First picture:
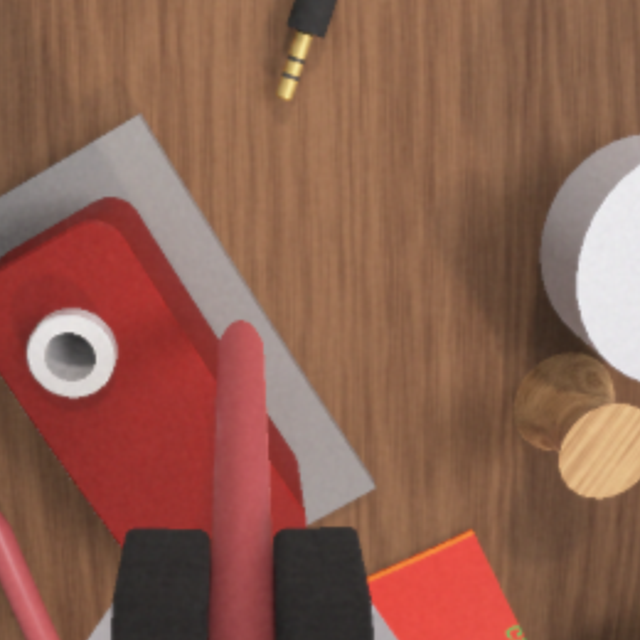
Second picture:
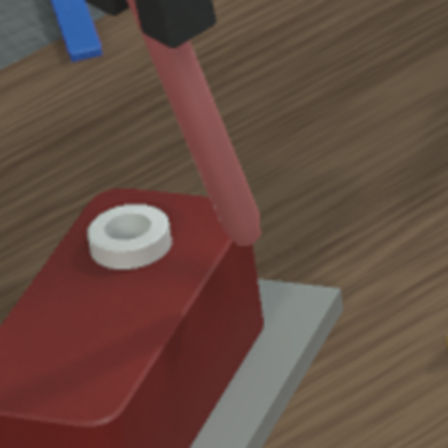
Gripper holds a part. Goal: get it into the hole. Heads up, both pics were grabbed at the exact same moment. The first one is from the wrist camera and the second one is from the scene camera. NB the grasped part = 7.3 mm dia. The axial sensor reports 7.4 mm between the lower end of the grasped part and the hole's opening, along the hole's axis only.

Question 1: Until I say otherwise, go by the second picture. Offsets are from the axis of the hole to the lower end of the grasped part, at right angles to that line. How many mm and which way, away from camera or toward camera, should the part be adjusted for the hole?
21.1 mm away from the camera.
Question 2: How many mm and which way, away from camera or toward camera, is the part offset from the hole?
21.1 mm toward the camera.
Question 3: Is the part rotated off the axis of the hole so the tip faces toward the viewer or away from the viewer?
away
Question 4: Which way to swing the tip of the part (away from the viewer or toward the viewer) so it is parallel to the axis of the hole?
toward
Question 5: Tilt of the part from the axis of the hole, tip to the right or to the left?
right
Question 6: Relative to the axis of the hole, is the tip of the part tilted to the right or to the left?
right
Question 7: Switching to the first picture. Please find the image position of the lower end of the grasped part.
[240, 333]
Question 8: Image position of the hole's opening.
[69, 357]
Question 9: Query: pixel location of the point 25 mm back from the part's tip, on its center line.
[241, 419]
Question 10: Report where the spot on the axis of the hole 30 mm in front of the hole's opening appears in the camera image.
[37, 419]
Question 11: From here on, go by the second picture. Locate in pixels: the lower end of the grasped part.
[247, 236]
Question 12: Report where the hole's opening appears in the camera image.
[127, 226]
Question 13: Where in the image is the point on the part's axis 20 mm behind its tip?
[214, 156]
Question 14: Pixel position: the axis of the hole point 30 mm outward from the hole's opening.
[104, 91]
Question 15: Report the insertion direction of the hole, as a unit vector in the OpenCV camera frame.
[0.16, 0.80, 0.58]
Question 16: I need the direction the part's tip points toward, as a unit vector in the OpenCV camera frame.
[0.33, 0.68, 0.65]
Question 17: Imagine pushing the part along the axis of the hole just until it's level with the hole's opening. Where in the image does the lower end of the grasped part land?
[252, 269]
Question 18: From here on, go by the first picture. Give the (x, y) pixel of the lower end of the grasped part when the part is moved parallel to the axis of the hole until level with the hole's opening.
[240, 321]
